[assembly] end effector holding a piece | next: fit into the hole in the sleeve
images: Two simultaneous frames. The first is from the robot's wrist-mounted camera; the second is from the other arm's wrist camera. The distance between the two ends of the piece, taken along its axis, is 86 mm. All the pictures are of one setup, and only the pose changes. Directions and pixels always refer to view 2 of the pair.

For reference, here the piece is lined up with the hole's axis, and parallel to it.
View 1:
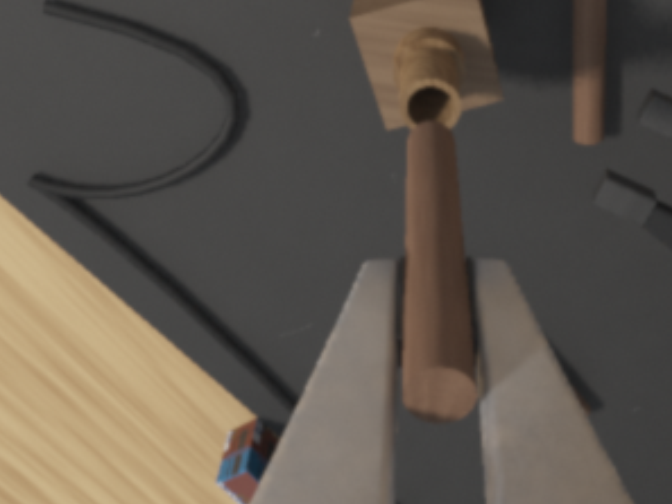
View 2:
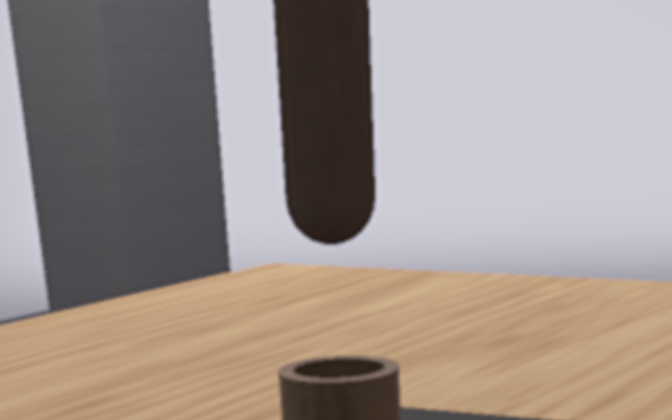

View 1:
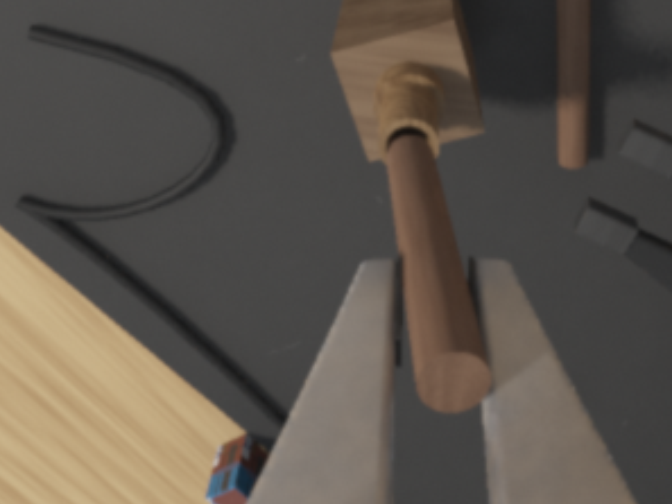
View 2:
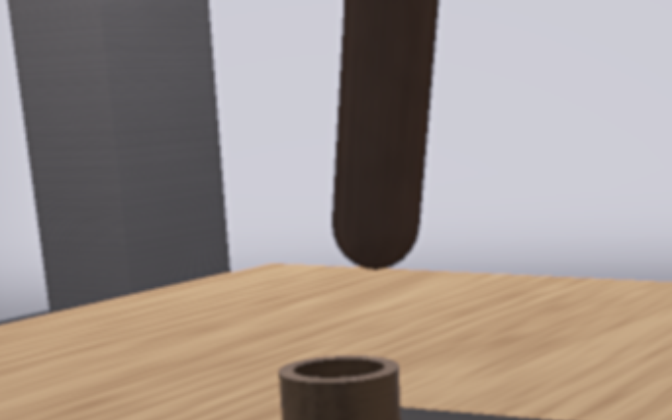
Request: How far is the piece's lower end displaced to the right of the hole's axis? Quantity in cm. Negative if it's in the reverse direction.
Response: 0.46
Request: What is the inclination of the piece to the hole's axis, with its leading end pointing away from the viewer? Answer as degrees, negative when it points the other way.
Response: 2
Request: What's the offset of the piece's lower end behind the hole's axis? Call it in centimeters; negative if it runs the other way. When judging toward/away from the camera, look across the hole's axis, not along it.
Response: 0.19
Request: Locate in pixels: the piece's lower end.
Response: x=372, y=268
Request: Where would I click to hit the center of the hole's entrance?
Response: x=338, y=368

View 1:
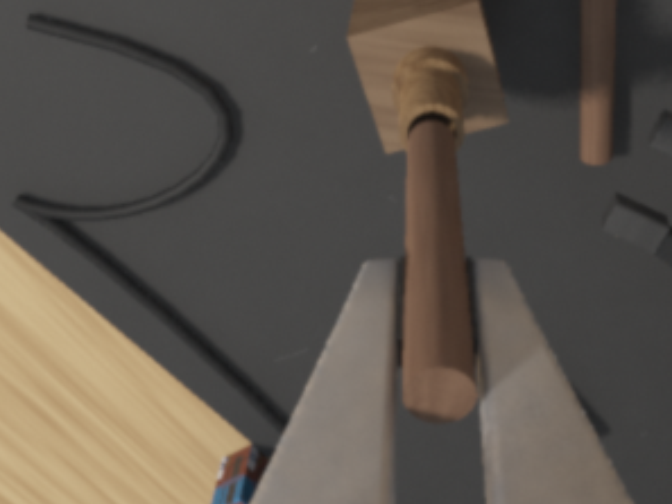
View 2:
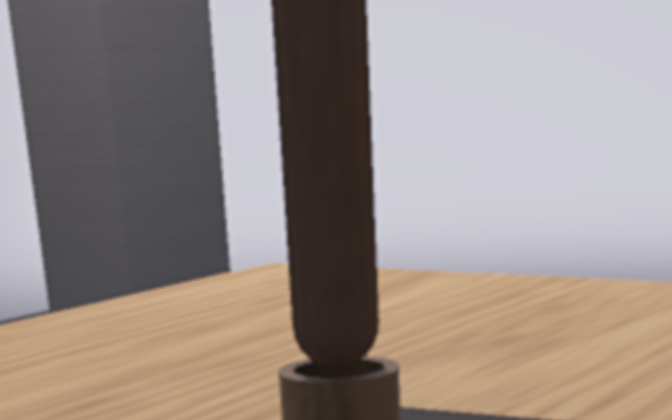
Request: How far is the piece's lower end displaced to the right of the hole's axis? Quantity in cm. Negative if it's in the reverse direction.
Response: -0.01
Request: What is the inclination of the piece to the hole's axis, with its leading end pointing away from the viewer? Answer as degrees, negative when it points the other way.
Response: 0
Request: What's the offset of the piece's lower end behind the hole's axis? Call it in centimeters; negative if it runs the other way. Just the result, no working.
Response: 0.02
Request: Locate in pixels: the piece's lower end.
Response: x=337, y=366
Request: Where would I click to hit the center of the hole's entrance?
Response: x=338, y=368

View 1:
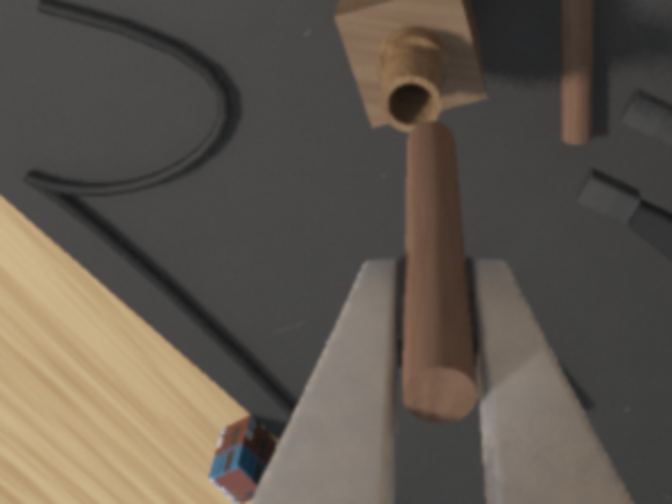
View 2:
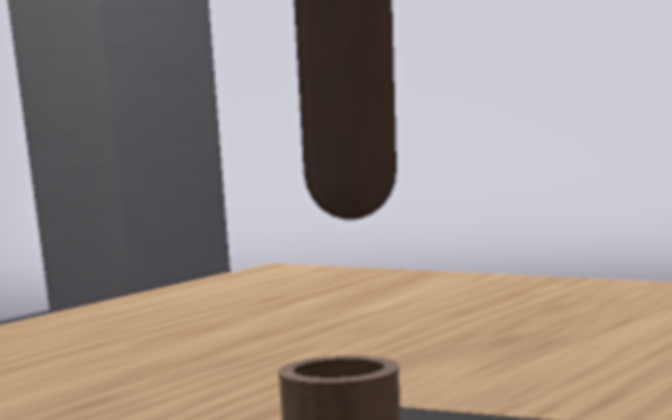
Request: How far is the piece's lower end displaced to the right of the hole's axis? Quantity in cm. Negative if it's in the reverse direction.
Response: 0.24
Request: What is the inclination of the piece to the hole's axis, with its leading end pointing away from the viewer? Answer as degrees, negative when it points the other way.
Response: 1
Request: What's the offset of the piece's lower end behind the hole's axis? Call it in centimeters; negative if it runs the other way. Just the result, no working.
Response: -0.43
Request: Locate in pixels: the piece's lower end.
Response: x=352, y=219
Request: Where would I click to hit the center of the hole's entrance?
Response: x=338, y=368

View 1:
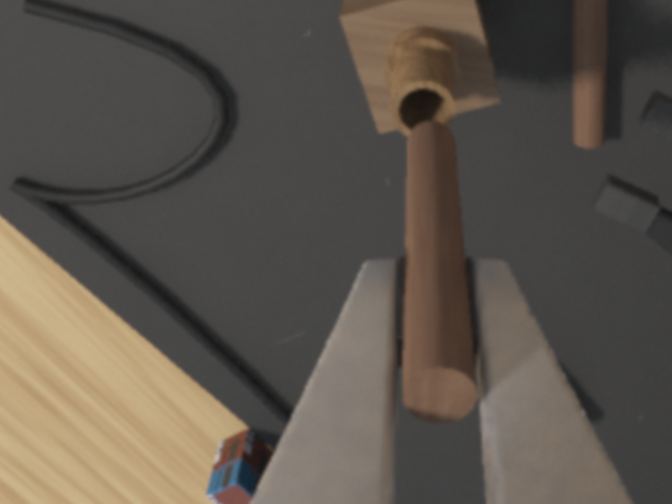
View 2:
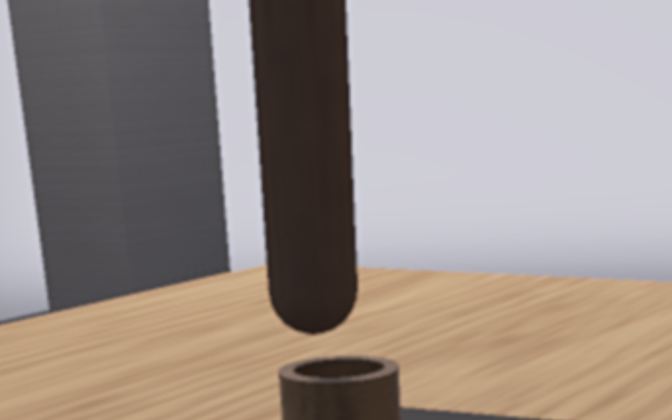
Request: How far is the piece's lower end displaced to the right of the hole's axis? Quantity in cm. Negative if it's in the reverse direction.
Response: -0.26
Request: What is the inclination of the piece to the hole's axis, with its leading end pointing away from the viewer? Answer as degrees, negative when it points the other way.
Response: 0
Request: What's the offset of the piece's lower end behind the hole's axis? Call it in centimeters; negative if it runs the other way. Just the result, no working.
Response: -0.30
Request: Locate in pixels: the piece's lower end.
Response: x=315, y=333
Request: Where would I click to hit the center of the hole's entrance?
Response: x=338, y=368
